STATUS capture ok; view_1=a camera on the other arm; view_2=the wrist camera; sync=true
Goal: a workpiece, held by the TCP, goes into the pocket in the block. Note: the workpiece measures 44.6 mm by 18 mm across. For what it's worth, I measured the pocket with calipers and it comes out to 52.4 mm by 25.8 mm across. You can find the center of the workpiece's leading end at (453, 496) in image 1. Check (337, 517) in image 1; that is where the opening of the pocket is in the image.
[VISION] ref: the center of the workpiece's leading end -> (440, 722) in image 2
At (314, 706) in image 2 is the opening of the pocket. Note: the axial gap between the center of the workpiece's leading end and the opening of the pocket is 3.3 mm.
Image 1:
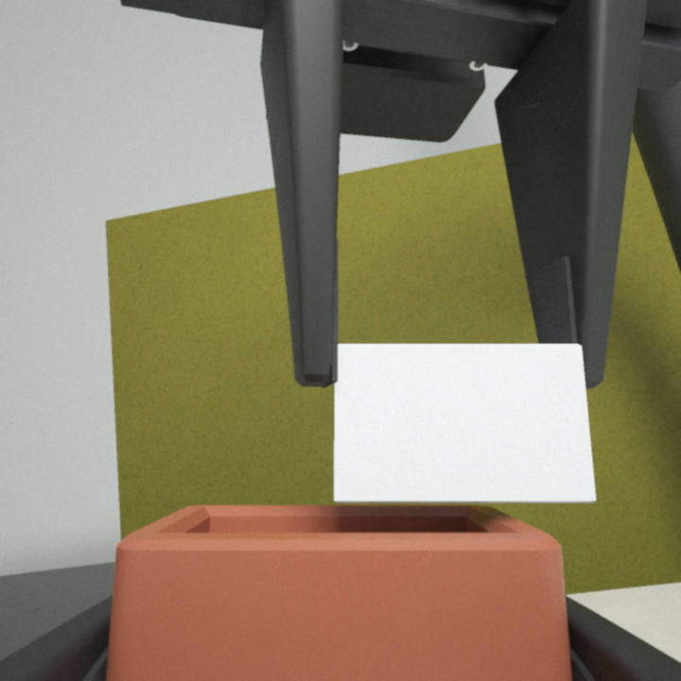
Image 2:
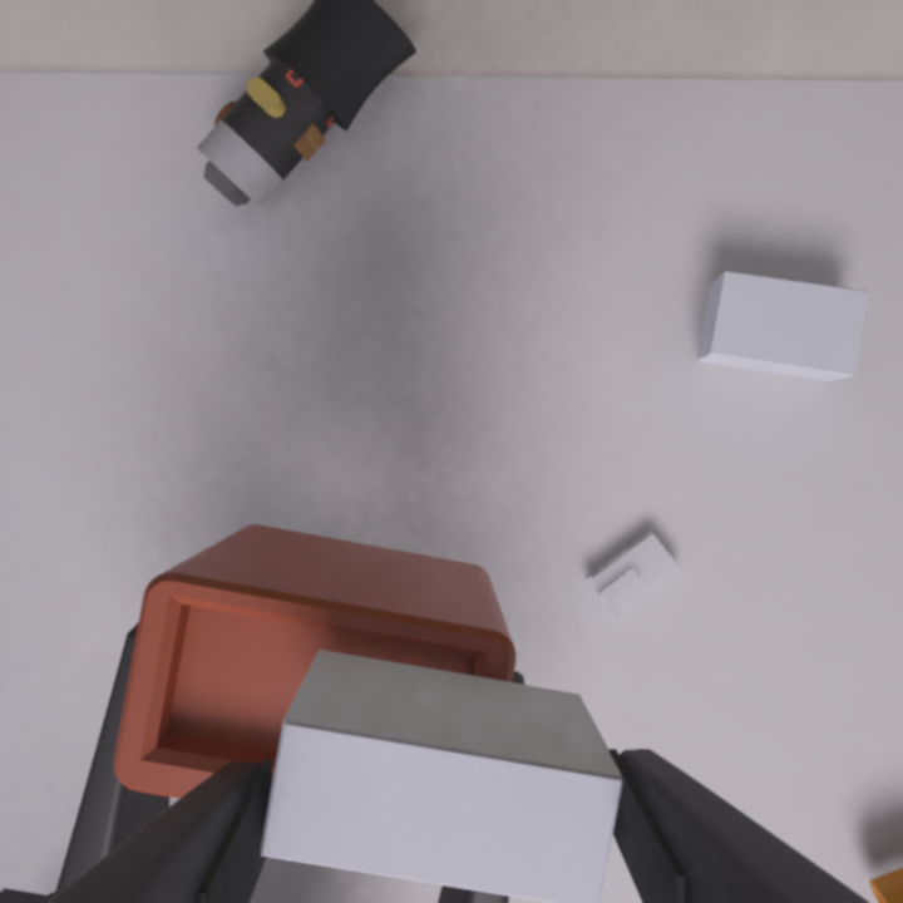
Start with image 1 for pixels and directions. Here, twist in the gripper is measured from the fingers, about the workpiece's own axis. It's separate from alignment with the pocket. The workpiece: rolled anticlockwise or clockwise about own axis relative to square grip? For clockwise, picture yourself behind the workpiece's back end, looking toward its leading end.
Clockwise
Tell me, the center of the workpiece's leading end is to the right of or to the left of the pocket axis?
Right
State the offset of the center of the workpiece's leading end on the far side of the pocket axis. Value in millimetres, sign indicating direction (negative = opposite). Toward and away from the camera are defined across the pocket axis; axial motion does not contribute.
4.8
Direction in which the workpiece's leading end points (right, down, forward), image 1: [0.00, 0.98, -0.19]
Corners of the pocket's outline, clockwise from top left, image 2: (177, 606), (476, 660), (449, 803), (151, 752)
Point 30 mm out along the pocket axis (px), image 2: (273, 803)
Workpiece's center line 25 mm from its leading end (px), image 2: (442, 806)
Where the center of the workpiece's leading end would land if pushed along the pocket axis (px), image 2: (440, 714)
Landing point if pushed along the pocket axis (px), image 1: (454, 515)
